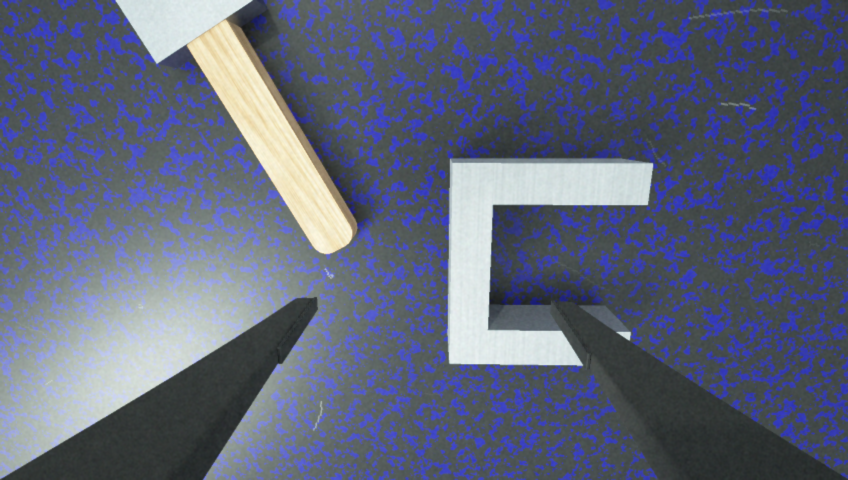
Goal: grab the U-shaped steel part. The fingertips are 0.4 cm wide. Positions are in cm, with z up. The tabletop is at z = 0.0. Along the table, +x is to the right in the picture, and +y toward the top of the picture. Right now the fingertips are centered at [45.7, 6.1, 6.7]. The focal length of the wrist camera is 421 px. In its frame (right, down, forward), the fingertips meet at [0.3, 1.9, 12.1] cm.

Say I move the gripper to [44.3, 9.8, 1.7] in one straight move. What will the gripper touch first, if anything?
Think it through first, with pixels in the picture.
Path of the gripper's tip: [433, 304] to [398, 162]
Height above the table: 6.7 cm to 1.7 cm
After 5.4 cm, a finger hits the U-shaped steel part at [495, 176].
Answer: The U-shaped steel part
